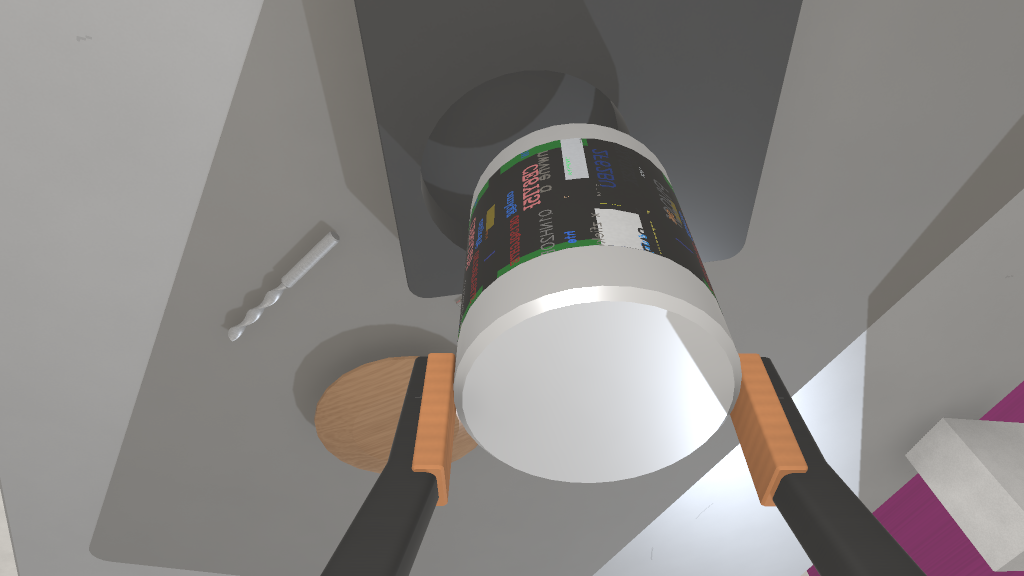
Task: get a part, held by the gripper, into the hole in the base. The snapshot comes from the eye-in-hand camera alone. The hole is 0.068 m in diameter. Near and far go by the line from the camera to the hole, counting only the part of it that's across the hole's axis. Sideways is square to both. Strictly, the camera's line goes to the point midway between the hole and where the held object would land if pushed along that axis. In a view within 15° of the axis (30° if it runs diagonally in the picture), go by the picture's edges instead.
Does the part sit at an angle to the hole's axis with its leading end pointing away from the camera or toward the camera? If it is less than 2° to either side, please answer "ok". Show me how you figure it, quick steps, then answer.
Leading end at (571, 214)
50 mm back along its center line: (586, 325)
If it were straight, that would be at (617, 324)
The difference has a component of 8.6 px toward the camera
At about 2.89 px/mm, that's 8.6 / 2.89 = 3.0 mm
Its tail end leans asin(3.0 / 50) = 3° that way, so its leading end points away from the camera
So: Away

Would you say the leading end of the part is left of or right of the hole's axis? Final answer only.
Right

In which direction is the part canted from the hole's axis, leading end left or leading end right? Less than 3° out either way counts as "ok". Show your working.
Leading end at (571, 214)
50 mm back along its center line: (586, 325)
If it were straight, that would be at (617, 324)
The difference has a component of 29.4 px left
At about 4.14 px/mm, that's 29.4 / 4.14 = 7.1 mm
Its tail end leans asin(7.1 / 50) = 8° that way, so its leading end points right
So: Right

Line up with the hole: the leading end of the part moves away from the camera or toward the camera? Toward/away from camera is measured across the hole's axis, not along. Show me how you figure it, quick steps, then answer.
Leading end at (571, 214), hole at (528, 176)
Gap along the axis ≈ 15.8 mm
Pushed straight in, it lands at (560, 188)
Its miss has a component of 23.0 px away from the camera
Scale that way ≈ 2.68 px/mm
Offset = 23.0 / 2.68 = 8.6 mm
So: Toward

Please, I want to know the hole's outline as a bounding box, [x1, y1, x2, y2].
[420, 70, 632, 263]

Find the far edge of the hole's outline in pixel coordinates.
(560, 254)

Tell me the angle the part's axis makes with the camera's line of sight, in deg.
33°

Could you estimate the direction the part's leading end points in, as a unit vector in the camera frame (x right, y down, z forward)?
[0.00, -0.63, 0.78]

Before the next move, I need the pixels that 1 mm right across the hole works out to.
3.2

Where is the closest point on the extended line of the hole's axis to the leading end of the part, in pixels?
(537, 202)

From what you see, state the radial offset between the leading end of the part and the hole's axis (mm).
11.7 mm
